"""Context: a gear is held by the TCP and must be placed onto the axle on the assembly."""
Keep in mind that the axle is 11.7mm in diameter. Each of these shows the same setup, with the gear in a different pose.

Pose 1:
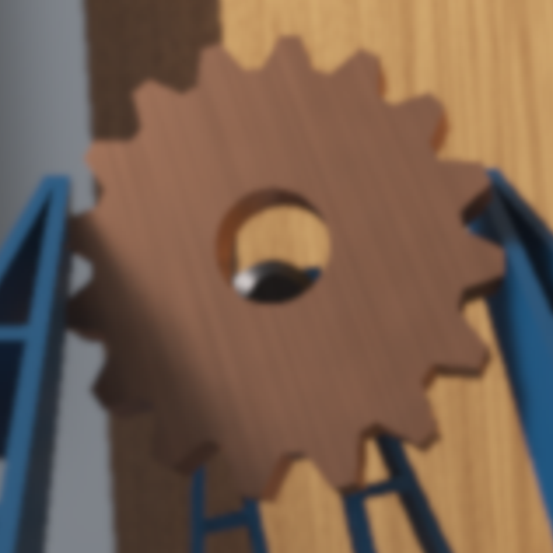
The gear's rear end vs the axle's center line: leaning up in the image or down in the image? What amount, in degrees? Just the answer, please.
5° up

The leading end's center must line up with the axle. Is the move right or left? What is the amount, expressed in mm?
0.2 mm left

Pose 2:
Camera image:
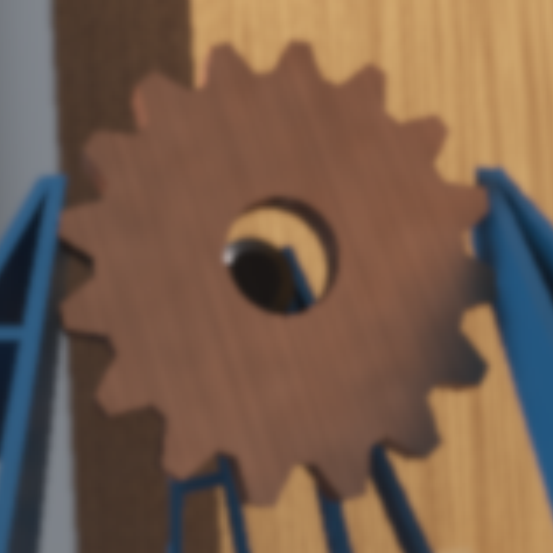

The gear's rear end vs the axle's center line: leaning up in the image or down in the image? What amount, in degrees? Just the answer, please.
0°

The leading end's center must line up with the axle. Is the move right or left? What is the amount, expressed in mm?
0.4 mm left

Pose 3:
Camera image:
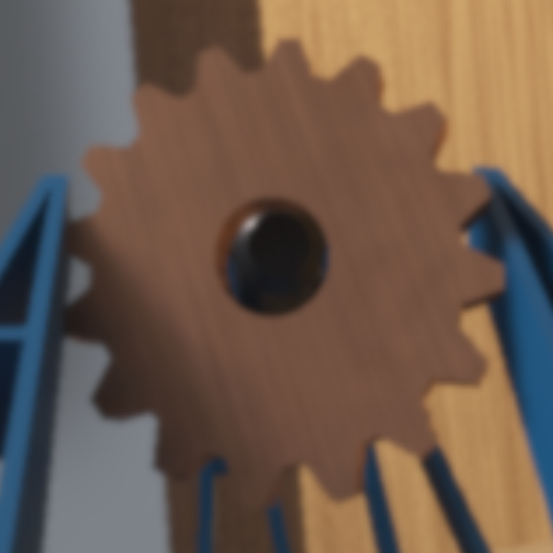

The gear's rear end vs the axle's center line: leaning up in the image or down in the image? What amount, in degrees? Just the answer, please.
0°

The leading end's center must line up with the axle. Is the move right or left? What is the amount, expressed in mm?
0.0 mm

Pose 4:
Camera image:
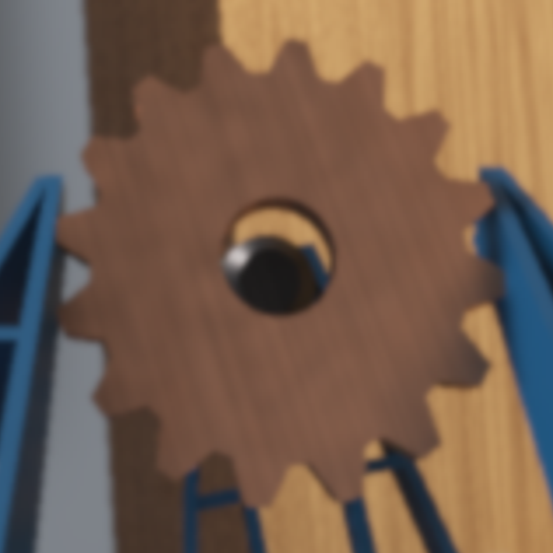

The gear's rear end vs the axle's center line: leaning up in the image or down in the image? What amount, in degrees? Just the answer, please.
0°

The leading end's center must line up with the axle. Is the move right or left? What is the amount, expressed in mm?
0.0 mm

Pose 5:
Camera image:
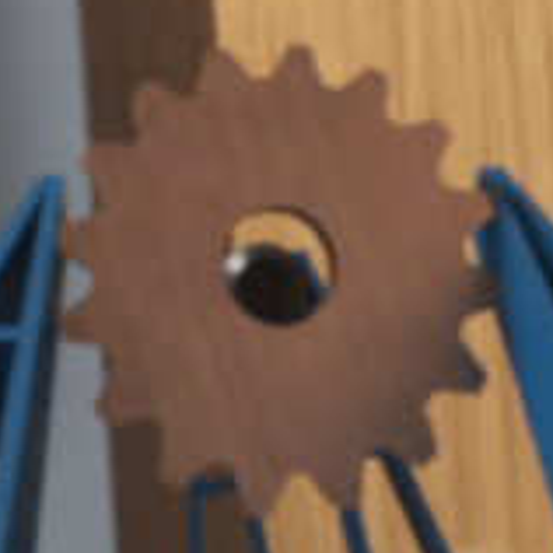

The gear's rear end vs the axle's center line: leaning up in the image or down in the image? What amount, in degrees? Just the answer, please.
5° down

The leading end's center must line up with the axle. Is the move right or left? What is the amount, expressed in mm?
0.3 mm right

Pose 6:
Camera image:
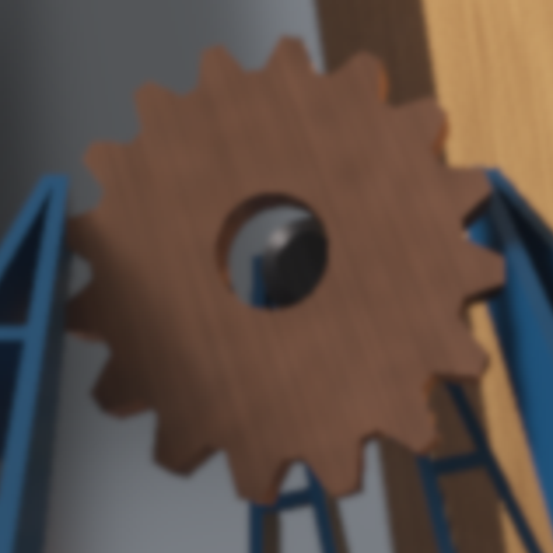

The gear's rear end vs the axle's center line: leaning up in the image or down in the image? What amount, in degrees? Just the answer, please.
2° up

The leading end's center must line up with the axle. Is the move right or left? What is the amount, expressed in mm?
2.8 mm right

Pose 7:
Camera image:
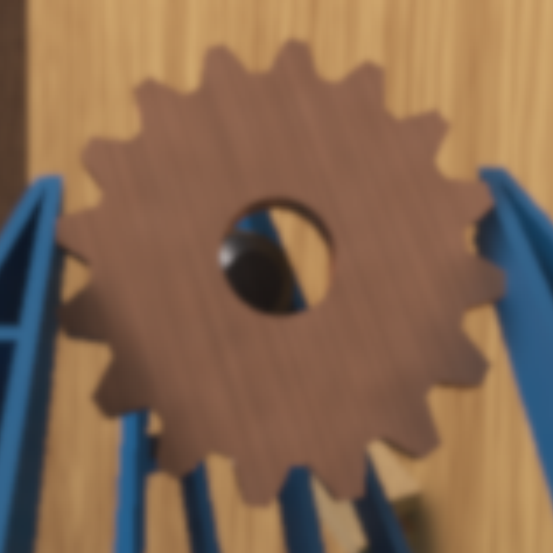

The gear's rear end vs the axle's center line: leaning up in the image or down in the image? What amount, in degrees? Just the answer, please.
13° up

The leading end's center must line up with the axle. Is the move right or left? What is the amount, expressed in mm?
0.7 mm left

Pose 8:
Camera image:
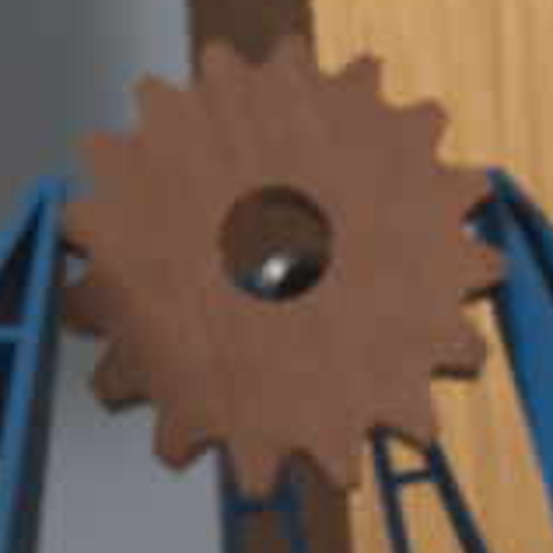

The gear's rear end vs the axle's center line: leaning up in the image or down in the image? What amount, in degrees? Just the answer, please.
6° up

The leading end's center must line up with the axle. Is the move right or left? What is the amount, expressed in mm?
2.9 mm right
